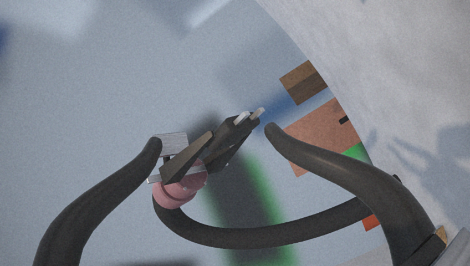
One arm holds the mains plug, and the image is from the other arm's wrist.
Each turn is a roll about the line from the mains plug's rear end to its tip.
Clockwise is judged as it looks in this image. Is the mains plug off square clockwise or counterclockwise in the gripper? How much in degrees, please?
counterclockwise, 9°

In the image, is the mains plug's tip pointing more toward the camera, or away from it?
toward
